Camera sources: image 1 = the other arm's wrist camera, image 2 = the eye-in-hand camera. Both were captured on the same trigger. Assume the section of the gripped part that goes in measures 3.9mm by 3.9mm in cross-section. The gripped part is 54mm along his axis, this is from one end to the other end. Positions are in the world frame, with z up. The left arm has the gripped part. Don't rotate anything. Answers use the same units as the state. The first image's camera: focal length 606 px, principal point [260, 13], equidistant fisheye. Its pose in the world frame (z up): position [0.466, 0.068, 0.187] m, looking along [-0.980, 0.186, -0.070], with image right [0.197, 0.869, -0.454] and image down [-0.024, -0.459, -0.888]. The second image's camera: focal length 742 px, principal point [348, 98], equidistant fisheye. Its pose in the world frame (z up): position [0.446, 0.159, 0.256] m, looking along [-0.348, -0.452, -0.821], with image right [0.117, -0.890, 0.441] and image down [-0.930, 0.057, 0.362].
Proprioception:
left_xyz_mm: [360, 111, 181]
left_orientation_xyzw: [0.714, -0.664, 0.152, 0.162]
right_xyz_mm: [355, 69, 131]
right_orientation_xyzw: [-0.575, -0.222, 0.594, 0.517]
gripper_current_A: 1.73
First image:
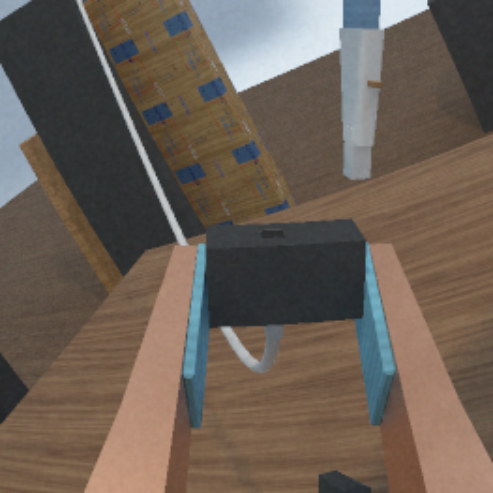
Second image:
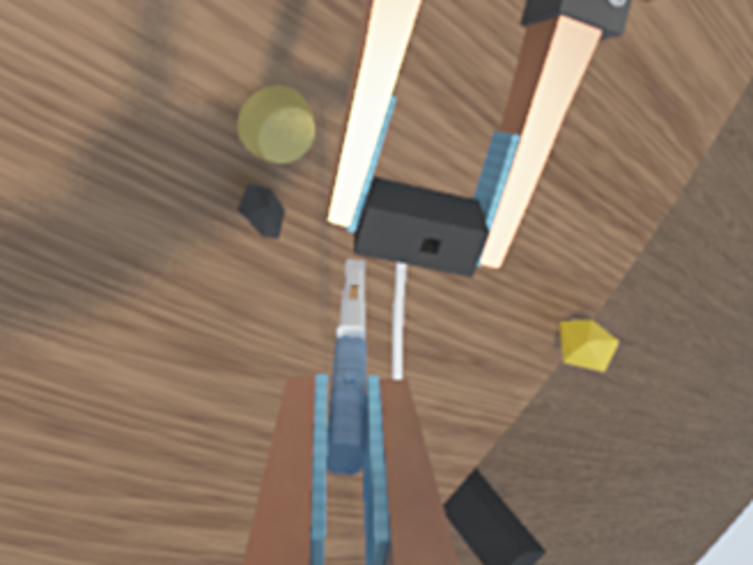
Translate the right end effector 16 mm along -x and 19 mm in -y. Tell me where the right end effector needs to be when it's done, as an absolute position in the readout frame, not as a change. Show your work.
Now at [355, 69, 131]
Move by [-16, -19, 0]
x: 355 - 16 = 339
y: 69 - 19 = 50
z: 131 + 0 = 131
So: [339, 50, 131]
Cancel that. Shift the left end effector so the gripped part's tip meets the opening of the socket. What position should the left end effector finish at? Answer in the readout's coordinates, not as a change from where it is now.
[361, 92, 180]
